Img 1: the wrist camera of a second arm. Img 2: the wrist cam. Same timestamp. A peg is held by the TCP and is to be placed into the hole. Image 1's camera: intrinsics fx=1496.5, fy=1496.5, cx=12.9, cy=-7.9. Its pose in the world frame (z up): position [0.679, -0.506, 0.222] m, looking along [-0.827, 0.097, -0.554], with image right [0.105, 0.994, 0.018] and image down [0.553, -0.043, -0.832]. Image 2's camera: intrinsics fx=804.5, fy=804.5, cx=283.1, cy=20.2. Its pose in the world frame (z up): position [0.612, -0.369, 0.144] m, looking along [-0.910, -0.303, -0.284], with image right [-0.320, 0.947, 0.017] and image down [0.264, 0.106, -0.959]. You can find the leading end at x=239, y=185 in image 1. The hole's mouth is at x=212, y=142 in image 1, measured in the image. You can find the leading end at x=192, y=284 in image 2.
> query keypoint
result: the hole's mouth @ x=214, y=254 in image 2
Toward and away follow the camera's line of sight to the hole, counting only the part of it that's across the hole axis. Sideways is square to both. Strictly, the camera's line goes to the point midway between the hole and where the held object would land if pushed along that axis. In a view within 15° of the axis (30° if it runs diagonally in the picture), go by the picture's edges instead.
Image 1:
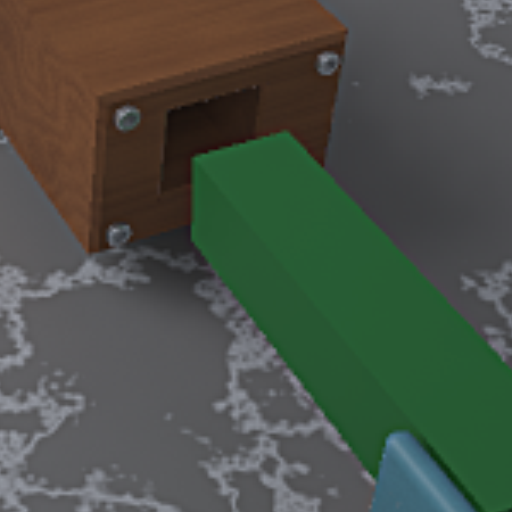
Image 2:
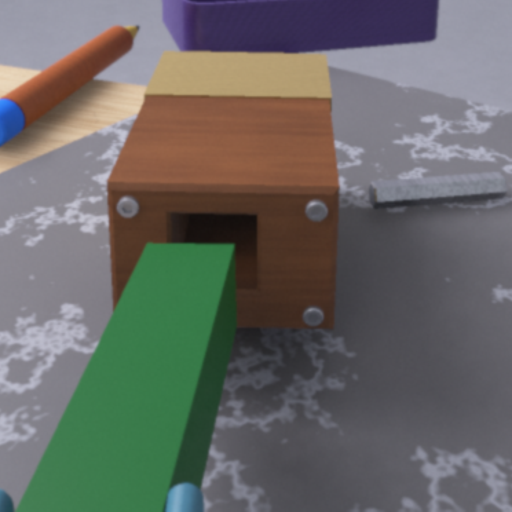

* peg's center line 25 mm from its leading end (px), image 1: x=306, y=265
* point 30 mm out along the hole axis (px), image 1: x=295, y=237
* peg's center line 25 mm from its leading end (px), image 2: x=169, y=351
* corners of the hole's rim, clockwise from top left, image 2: x=170, y=214, x=257, y=216, x=256, y=292, x=172, y=290
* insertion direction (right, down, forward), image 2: [0.01, -0.28, 0.96]
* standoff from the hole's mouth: 15 mm
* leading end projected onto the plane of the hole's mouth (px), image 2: x=199, y=246
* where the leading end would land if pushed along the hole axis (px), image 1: x=198, y=138

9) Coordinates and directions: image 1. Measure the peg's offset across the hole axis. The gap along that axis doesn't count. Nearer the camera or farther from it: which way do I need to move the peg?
Farther from it.

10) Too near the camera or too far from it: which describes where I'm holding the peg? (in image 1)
Too near the camera.

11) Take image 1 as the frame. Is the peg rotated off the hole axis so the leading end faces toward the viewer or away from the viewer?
away

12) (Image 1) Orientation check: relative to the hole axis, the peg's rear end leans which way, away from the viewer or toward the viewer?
toward

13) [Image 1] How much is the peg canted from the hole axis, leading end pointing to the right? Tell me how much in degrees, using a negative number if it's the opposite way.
0

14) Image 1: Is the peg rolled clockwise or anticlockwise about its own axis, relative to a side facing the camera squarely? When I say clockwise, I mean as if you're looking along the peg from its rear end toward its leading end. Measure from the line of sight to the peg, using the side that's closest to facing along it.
clockwise
